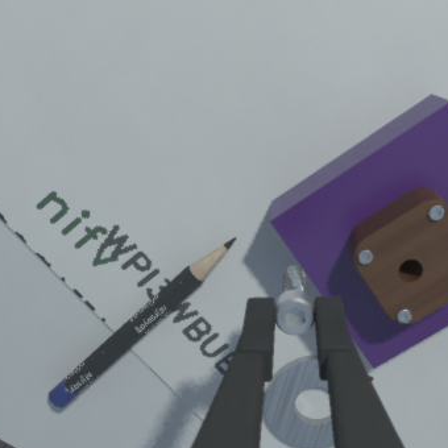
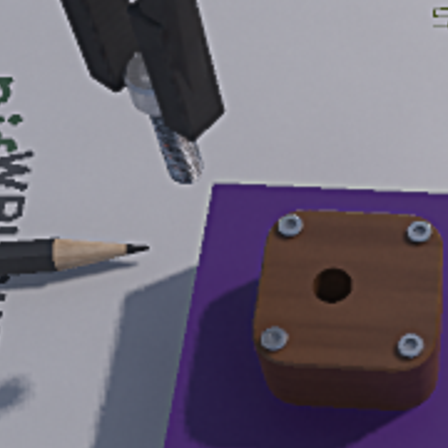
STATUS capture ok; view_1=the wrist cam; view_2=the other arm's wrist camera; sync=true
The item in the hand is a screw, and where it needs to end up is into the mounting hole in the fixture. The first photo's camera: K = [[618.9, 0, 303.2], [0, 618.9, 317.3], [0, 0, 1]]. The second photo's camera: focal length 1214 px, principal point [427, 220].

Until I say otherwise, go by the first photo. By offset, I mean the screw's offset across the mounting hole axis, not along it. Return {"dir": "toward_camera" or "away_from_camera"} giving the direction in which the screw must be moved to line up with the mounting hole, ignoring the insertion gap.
{"dir": "away_from_camera"}
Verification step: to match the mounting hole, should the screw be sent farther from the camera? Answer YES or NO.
YES
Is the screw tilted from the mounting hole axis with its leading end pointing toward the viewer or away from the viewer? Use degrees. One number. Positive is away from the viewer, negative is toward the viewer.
0
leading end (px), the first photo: [294, 275]
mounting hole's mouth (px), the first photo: [410, 270]
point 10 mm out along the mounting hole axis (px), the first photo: [415, 280]
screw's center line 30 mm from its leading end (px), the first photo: [294, 309]
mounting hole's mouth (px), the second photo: [332, 285]
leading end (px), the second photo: [186, 170]
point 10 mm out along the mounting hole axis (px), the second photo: [328, 262]
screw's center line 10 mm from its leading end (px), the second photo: [178, 145]
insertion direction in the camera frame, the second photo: [0.01, 0.52, 0.85]
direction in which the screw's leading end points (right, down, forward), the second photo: [0.01, 0.52, 0.85]
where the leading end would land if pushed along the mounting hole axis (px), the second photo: [191, 186]
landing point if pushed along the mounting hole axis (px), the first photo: [294, 269]
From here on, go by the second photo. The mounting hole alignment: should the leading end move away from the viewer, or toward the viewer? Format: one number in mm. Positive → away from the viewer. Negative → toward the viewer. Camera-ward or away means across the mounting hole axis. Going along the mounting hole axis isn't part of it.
-35
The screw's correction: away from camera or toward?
Toward the camera.
